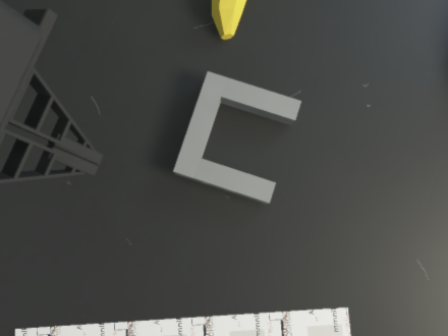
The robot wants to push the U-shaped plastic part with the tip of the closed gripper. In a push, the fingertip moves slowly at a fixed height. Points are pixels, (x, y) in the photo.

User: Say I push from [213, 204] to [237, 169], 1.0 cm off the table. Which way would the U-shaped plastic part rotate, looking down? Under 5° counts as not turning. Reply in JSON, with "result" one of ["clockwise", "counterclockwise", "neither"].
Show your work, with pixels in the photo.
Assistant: In the photo, it goes mostly up.
The center of mass is at [228, 135].
The push's line passes right of the center of mass.
Pushing up, right of the center of mass, turns it counterclockwise.
Answer: {"result": "counterclockwise"}
